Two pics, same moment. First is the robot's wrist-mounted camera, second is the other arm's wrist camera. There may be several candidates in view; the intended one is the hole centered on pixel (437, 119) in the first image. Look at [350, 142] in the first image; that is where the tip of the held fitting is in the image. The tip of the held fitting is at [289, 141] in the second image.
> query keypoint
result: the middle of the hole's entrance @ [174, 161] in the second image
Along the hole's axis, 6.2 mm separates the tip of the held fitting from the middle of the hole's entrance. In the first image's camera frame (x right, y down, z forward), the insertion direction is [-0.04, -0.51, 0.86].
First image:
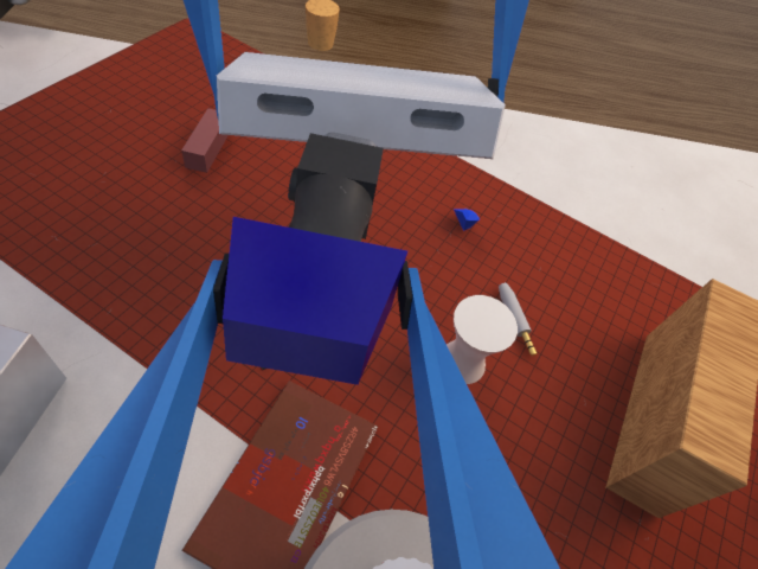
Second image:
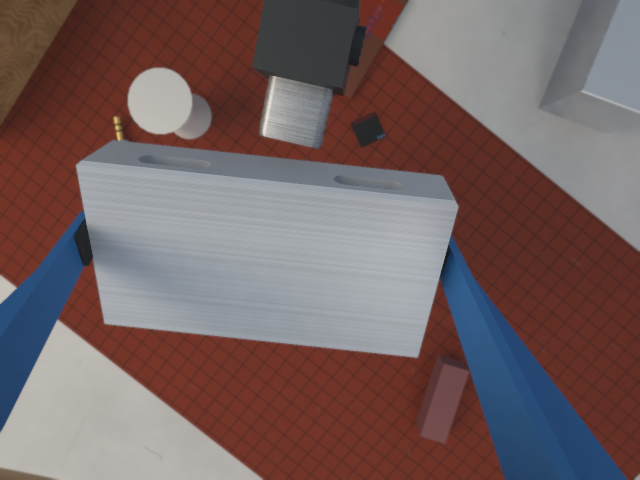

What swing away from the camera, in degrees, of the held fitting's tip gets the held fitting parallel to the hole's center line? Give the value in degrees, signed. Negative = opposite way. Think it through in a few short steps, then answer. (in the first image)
Tip at [350, 142]
50 mm back along its center line: [325, 235]
If it were straight, that would be at [348, 195]
The difference has a component of 37.1 px away from the camera
At about 3.27 px/mm, that's 37.1 / 3.27 = 11.3 mm
Its tail end leans asin(11.3 / 50) = 13° that way, so its tip points towards the camera
So: 13

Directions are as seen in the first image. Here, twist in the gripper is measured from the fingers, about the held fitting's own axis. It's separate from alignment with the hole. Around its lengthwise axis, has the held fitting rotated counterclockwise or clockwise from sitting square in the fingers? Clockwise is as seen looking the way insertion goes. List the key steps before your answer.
Across its tip, its midline runs from [325, 137] to [374, 147]
Square in the fingers, that would run from [325, 138] to [374, 145]
So it's rolled about 4° clockwise
So: Clockwise

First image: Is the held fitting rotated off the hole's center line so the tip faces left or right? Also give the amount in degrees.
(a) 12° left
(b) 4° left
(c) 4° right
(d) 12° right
d

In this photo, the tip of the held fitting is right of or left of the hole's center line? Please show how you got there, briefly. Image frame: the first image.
Tip at [350, 142], hole at [437, 119]
Gap along the axis ≈ 6.2 mm
Pushed straight in, it lands at [350, 137]
Its miss has a component of 88.7 px left
Scale that way ≈ 2.74 px/mm
Offset = 88.7 / 2.74 = 32.4 mm
So: Left

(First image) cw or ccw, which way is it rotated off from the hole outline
cw

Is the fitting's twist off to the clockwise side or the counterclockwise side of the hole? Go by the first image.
clockwise
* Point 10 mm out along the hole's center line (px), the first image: [441, 127]
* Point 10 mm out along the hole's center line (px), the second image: [172, 126]
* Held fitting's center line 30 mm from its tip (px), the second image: [311, 34]
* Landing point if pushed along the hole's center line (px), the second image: [288, 162]
